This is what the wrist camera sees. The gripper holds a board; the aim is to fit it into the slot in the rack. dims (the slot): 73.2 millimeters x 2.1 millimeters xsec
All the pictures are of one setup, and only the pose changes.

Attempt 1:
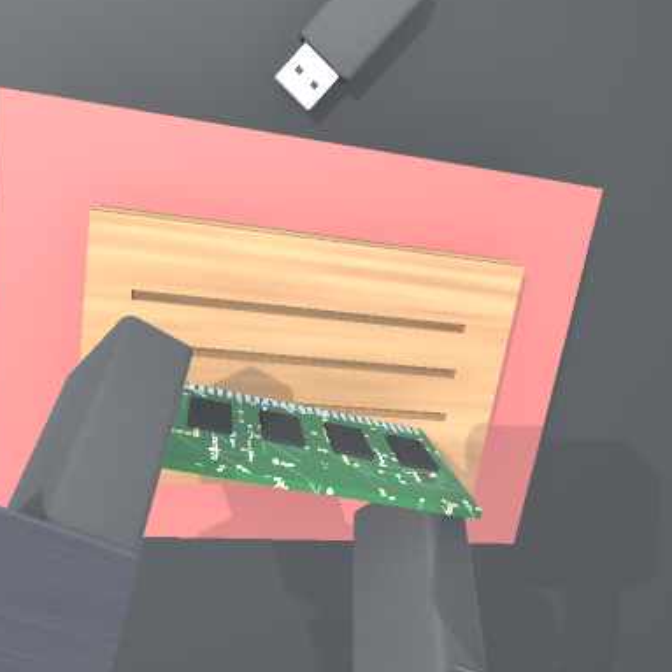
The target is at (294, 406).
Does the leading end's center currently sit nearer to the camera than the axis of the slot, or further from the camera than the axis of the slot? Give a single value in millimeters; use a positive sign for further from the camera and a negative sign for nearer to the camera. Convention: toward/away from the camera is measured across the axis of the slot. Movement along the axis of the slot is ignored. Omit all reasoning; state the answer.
-2.4
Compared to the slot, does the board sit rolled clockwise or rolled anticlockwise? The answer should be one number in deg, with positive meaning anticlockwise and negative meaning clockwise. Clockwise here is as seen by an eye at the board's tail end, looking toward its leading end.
-8
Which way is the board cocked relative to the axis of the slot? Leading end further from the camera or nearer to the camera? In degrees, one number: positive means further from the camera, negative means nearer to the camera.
3
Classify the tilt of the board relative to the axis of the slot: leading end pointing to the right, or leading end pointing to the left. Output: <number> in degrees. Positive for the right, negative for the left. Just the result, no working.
-2

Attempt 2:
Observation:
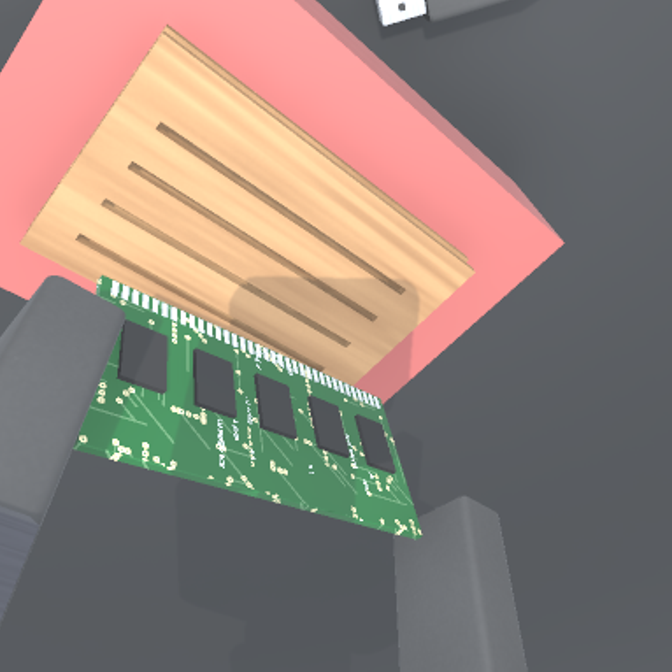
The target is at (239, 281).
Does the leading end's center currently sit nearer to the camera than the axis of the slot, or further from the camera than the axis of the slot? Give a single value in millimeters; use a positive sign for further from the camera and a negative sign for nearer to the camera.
-1.4
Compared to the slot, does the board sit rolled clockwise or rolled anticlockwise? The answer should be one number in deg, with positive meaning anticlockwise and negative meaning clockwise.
-1
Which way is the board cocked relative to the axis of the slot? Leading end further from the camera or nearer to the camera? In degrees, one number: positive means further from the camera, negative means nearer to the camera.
-6
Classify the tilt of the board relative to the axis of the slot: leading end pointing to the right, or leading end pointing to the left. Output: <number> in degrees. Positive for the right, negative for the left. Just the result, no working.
-4

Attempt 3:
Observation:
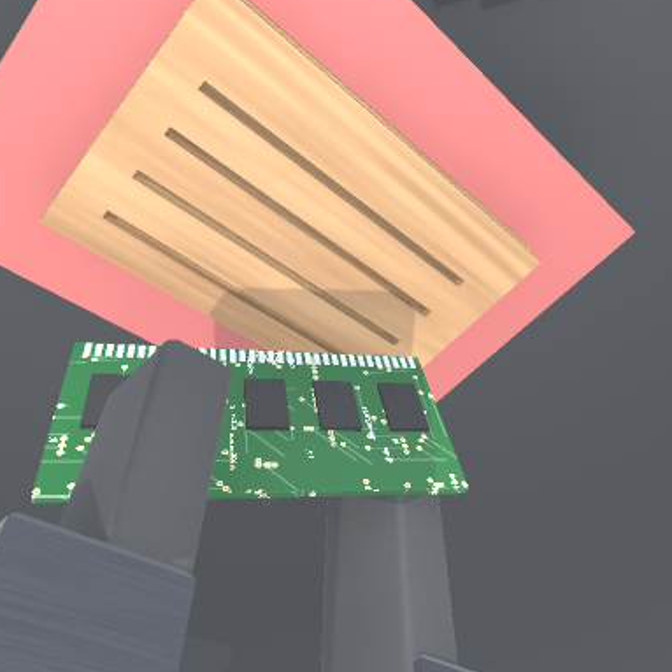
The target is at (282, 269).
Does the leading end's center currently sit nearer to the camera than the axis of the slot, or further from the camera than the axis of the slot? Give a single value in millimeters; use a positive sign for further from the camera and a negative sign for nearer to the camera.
12.3
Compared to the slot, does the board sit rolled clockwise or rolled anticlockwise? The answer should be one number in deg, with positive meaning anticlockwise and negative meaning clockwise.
30
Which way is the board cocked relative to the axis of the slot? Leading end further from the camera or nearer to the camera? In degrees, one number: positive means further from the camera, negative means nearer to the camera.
-2
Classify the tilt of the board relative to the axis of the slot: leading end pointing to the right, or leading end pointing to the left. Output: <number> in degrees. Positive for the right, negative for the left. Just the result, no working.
-2

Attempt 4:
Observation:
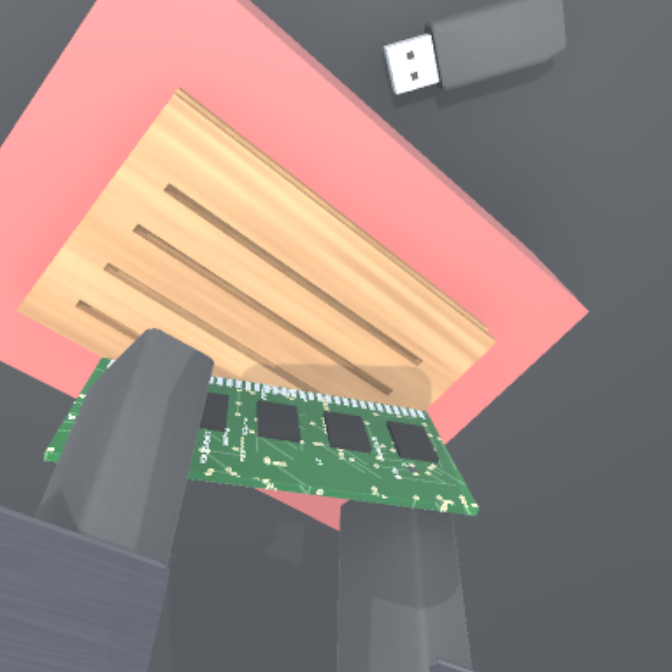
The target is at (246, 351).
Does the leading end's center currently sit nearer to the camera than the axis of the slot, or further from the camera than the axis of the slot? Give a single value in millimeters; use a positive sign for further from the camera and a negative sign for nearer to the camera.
2.2
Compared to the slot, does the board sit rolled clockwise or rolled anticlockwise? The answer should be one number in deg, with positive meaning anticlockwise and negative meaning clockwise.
25
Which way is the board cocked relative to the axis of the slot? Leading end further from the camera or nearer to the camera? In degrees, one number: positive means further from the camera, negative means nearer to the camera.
10
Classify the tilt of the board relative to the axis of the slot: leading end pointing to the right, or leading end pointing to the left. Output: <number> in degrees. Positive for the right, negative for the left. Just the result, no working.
0

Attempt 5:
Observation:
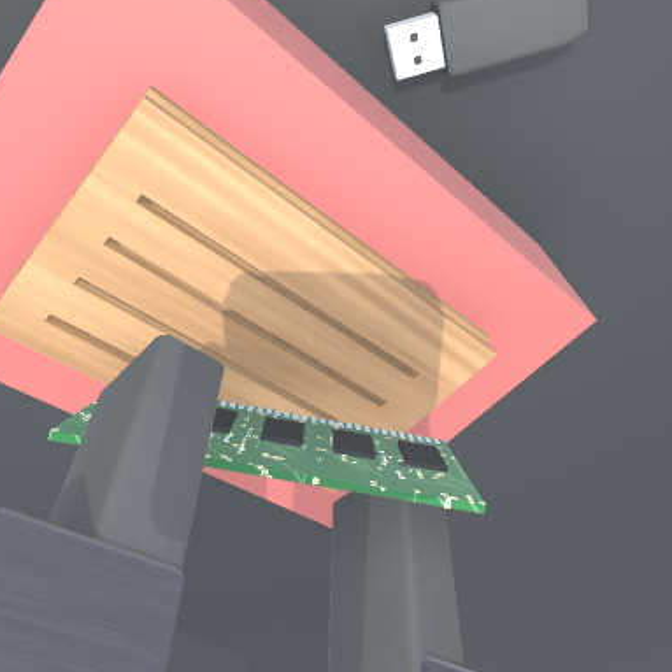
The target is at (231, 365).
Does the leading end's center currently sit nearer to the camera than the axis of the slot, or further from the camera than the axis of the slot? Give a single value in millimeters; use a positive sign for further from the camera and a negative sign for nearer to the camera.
9.1
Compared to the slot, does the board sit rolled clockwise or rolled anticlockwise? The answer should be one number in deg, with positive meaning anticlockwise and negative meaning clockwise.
28
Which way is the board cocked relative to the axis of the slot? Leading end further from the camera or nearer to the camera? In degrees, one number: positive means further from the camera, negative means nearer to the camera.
30
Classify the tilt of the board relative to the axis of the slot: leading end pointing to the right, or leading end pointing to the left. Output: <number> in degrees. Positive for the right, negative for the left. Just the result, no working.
6

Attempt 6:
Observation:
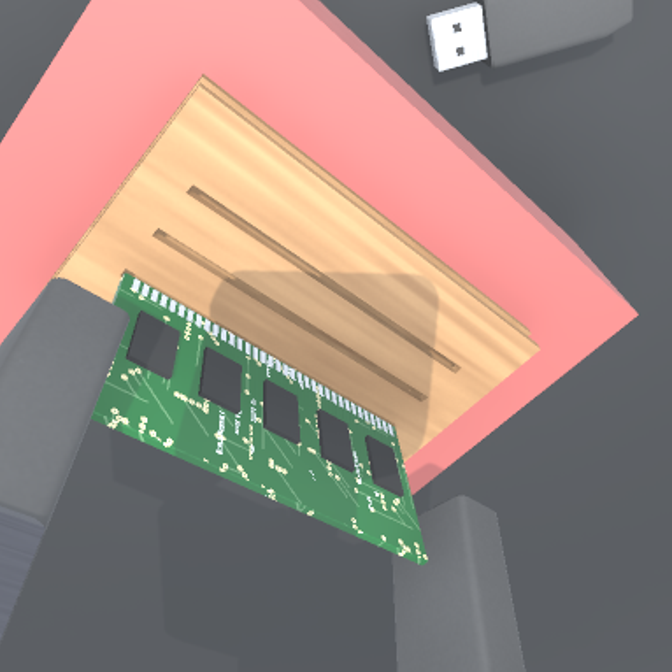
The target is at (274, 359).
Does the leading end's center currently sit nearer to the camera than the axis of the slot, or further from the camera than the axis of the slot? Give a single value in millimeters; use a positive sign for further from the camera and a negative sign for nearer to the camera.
0.0
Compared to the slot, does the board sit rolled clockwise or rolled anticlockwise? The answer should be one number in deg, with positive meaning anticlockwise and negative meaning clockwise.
0
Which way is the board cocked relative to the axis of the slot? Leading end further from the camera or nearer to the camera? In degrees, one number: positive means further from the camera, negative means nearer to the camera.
0
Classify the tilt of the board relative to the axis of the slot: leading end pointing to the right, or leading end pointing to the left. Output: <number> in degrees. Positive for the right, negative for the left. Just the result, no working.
0

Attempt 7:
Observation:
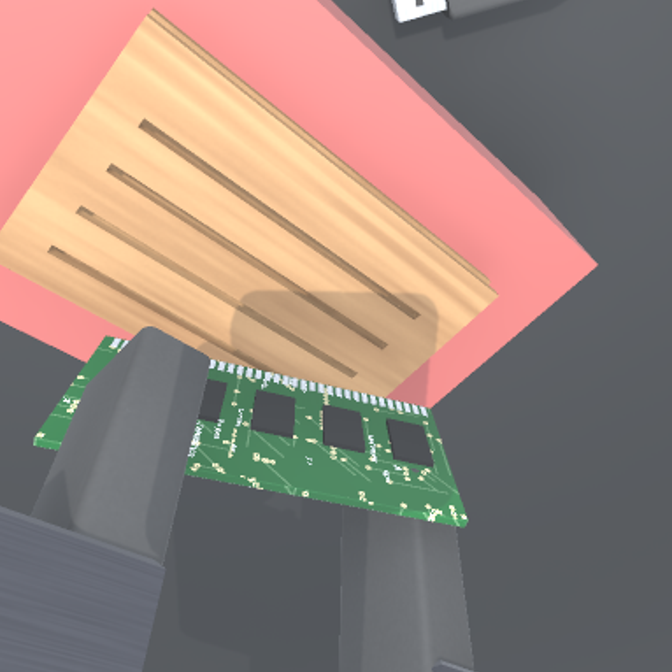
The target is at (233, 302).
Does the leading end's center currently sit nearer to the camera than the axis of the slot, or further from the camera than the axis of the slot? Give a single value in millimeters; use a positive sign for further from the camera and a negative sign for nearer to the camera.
12.1
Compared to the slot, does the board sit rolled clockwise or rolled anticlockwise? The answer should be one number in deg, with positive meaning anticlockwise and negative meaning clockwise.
24
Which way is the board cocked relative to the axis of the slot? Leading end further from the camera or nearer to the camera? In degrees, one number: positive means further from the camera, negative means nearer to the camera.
11
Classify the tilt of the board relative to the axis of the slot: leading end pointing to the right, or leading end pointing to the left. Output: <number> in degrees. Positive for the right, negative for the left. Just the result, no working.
4
